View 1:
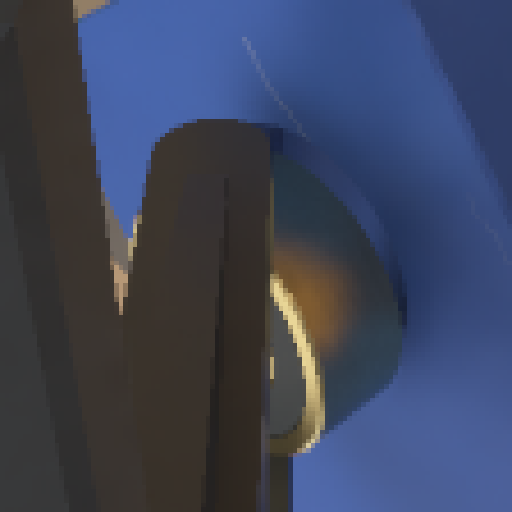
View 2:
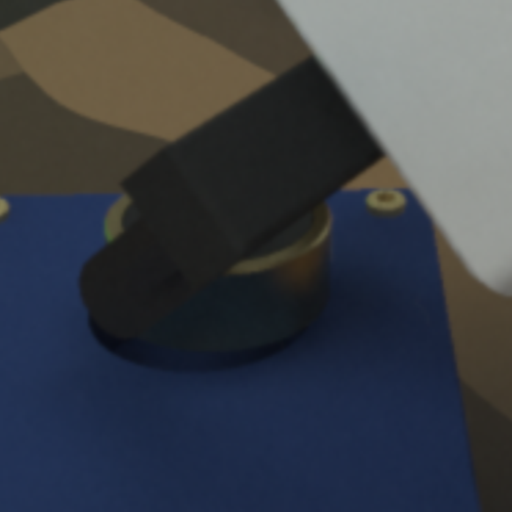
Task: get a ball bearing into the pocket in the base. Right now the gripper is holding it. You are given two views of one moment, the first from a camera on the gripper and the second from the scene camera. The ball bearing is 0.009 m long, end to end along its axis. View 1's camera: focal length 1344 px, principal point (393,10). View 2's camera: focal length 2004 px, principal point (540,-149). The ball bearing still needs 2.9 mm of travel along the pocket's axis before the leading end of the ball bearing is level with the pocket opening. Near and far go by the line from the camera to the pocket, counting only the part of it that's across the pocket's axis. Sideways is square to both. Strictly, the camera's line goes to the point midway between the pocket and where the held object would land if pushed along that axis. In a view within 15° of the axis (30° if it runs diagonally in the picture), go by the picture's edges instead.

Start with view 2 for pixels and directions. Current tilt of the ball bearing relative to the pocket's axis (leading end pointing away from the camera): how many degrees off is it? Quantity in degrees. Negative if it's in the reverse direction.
-1
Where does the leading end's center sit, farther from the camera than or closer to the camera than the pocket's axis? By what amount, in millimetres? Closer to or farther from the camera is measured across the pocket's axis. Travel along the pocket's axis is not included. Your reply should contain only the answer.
closer, 1.3 mm
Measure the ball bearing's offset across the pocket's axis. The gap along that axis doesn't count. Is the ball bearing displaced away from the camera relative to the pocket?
No
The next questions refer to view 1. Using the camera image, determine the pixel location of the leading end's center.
(299,275)
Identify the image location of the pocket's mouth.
(304,248)
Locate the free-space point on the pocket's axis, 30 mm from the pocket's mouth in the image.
(15,444)
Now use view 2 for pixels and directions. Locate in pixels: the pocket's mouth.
(201,309)
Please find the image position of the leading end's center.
(219,292)
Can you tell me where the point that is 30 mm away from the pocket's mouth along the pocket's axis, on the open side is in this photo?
(200,55)
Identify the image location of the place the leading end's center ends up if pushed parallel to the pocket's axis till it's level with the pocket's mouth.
(219,315)
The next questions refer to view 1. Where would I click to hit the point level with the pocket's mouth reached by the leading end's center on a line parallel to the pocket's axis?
(322,258)
